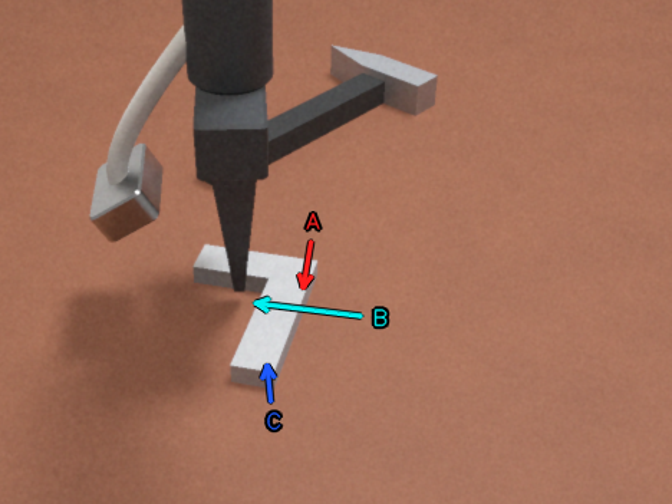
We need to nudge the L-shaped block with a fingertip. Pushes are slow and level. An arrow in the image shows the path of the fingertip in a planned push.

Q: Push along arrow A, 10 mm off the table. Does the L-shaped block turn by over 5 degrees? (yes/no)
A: yes
